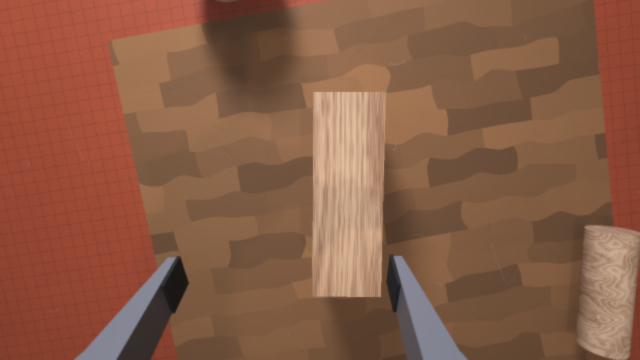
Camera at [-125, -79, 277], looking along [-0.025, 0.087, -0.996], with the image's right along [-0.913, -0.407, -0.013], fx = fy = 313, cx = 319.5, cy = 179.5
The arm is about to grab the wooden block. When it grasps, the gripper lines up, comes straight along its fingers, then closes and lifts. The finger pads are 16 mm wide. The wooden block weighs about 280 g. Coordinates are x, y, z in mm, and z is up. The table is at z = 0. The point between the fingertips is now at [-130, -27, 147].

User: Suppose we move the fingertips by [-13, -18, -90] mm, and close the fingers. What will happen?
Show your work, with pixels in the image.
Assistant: Open fingertips: [266, 207] and [388, 206]
Their height above the table: 57 mm
Way in: clear.
The fingers overlap it by 22 mm from their tips.
Width at the pads: 46 mm
Once gripped, the pads press on it head-on.
Weight: about 280 g
Center of mass: [344, 190]
The pads can hold that.
Answer: It's held firmly, and lifts cleanly.
